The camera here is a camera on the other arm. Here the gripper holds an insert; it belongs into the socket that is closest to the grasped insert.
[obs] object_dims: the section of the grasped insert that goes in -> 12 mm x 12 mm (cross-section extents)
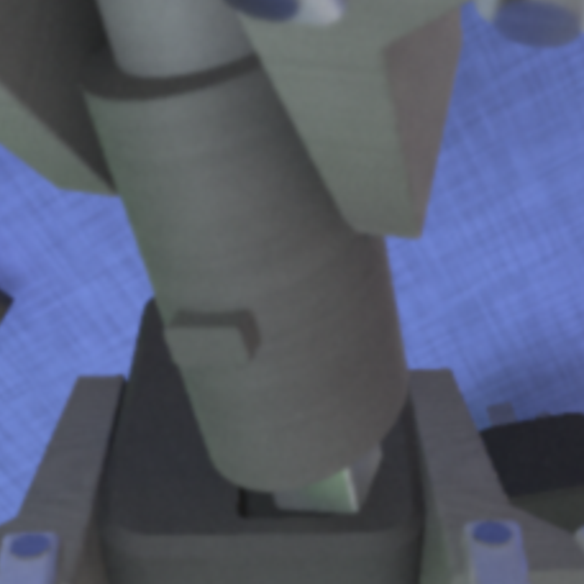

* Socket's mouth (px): (286, 486)
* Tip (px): (329, 481)
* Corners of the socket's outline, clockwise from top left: (240, 457), (332, 456), (334, 517), (236, 518)
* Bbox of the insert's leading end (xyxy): [275, 452, 381, 514]
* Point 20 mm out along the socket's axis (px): (282, 360)
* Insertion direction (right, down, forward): [0.00, 0.76, 0.65]
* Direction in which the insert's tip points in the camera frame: [0.19, 0.74, 0.64]
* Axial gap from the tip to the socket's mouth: 1.5 mm
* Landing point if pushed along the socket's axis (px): (329, 490)
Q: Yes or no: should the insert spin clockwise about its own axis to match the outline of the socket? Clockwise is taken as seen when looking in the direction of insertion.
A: No
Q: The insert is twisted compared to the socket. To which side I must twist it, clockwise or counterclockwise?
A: Counterclockwise
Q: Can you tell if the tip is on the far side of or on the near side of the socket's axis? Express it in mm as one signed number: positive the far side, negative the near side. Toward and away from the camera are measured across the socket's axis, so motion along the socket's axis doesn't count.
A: -1.0
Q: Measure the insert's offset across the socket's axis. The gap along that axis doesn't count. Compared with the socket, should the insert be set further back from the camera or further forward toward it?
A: Further back
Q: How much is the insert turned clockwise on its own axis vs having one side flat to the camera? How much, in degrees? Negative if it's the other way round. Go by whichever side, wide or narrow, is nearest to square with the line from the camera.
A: +26
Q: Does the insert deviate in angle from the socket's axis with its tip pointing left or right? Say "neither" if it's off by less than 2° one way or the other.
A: Right
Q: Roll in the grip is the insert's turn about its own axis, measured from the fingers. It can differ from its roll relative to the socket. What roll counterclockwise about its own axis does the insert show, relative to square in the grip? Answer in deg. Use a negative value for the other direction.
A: 0
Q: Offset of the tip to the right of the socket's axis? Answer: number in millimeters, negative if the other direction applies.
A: +5.8
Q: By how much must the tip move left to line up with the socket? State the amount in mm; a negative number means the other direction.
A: +5.8
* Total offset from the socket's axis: 5.9 mm
